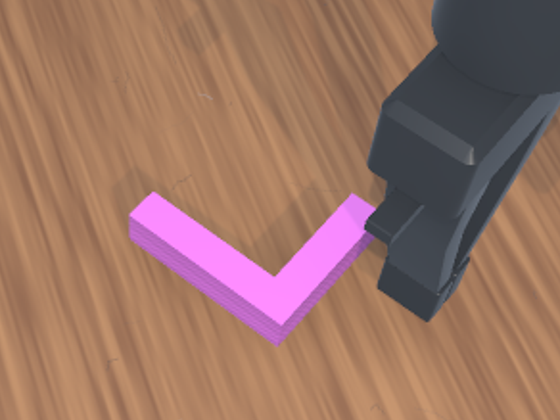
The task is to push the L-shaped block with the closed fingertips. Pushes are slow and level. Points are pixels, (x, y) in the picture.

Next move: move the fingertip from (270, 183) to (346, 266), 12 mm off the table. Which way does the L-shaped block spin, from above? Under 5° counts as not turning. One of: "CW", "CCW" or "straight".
CW
